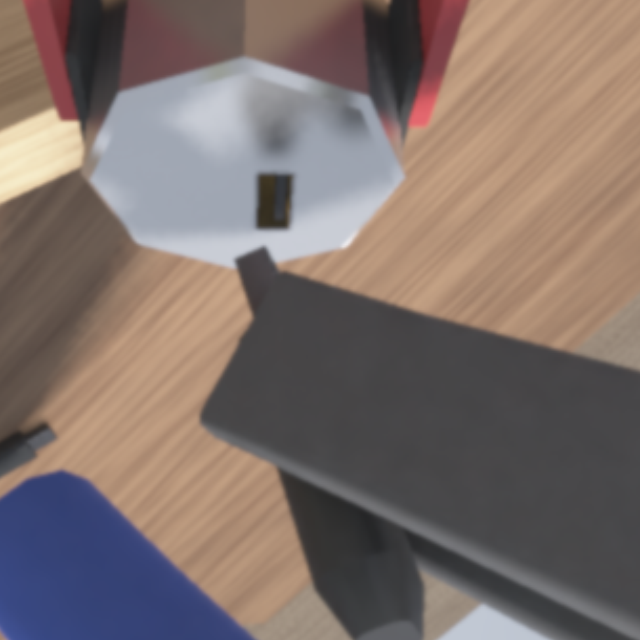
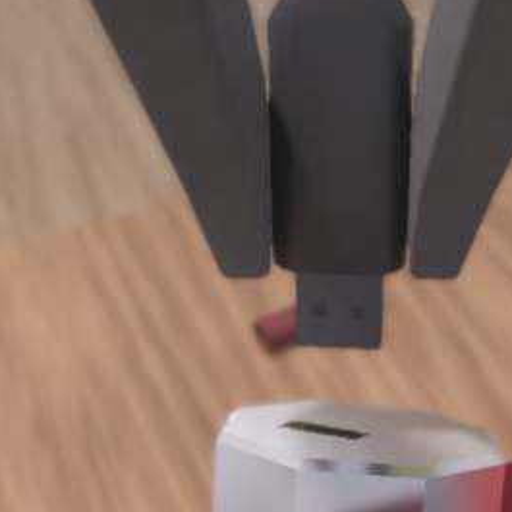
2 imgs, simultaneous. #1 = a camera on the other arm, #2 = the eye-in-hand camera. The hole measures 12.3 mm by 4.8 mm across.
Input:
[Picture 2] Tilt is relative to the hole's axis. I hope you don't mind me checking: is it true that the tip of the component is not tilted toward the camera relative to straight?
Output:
Yes
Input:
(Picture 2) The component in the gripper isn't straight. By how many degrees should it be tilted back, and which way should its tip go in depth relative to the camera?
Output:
15.2°, tip toward the camera
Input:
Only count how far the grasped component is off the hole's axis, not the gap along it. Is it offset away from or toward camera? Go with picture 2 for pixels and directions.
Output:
Away
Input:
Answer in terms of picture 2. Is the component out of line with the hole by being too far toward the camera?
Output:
No
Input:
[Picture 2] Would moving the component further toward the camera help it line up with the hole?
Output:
Yes
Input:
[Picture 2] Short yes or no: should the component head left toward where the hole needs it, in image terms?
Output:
Yes
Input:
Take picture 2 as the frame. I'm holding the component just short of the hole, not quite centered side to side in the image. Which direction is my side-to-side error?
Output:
Rightward.
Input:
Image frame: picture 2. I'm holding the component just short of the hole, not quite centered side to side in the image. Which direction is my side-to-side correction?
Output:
Leftward.
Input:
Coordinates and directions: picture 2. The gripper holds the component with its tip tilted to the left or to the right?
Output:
The tip is tilted to the right.
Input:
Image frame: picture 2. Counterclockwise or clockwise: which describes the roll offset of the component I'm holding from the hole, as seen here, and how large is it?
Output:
Counterclockwise, 18.9°.
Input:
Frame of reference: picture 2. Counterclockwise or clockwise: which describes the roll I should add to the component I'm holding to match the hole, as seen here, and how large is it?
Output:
Clockwise, 18.9°.
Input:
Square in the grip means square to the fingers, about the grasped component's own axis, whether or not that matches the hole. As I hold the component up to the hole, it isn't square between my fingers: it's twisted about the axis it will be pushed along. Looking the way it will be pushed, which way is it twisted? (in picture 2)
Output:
Clockwise
